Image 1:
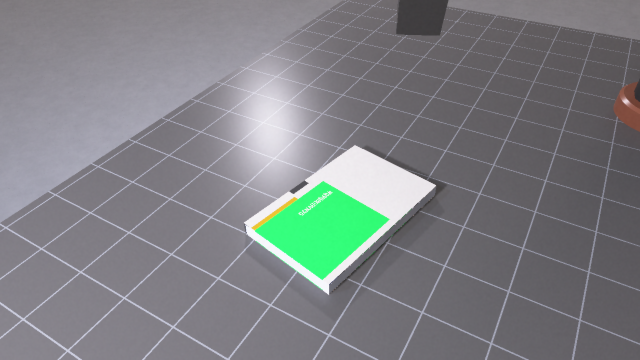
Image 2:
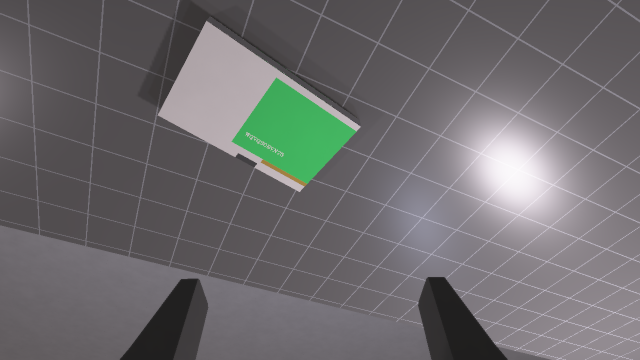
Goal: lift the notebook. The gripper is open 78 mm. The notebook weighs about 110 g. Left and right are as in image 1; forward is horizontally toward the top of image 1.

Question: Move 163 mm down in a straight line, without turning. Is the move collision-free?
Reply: Yes
